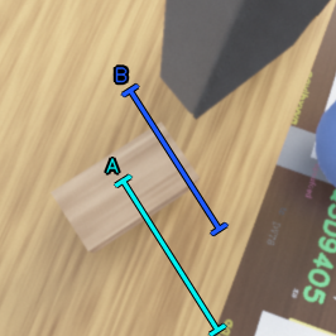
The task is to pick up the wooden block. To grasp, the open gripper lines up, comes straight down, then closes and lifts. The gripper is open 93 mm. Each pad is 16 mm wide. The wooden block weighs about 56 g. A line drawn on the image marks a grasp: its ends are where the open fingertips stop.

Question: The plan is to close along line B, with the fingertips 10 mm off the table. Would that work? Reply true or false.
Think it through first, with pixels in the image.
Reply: Open fingertips: (130, 90) and (219, 229)
Way in: clear.
The fingers overlap it by 33 mm from their tips.
Width at the pads: 33 mm
Once gripped, the pads press on it head-on.
Weight: about 56 g
Center of mass: (125, 191), 31 mm horizontally from the middle of where it's gripped
The pads can hold that.
Answer: true
